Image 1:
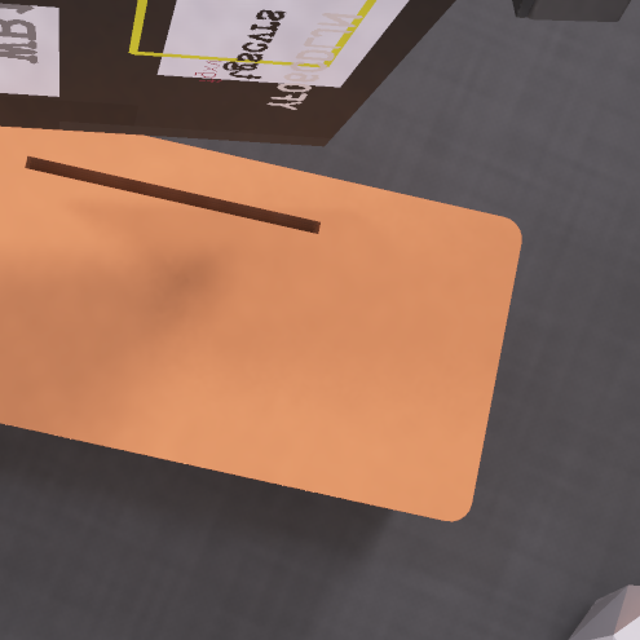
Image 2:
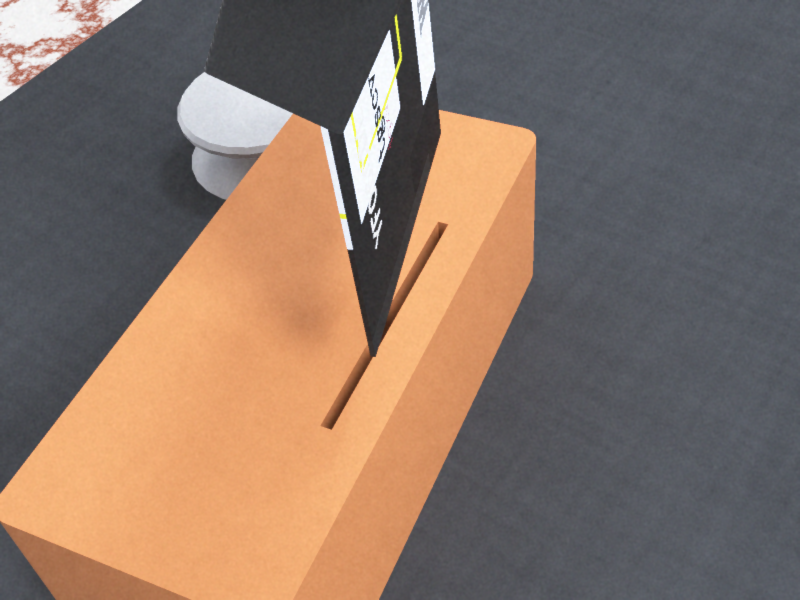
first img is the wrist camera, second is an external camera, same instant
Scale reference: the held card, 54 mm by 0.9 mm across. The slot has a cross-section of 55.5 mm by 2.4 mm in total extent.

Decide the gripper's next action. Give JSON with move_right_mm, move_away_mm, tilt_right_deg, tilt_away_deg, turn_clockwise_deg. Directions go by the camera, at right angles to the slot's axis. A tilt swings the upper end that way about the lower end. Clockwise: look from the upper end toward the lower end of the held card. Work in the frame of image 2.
{"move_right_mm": -5.4, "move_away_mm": -1.2, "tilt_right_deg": 2, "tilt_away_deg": 3, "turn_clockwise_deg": 11}
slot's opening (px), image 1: (173, 195)
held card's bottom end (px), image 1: (163, 134)
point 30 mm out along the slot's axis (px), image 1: (183, 145)
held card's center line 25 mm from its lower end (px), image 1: (181, 79)
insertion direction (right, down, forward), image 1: [-0.04, 0.08, 1.00]
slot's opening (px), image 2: (389, 317)
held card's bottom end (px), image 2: (408, 236)
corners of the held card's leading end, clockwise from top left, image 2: (435, 138), (439, 138), (377, 351), (372, 350)
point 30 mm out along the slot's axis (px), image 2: (374, 204)
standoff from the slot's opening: 2.03 cm
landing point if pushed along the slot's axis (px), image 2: (416, 309)
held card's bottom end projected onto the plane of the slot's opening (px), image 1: (159, 169)
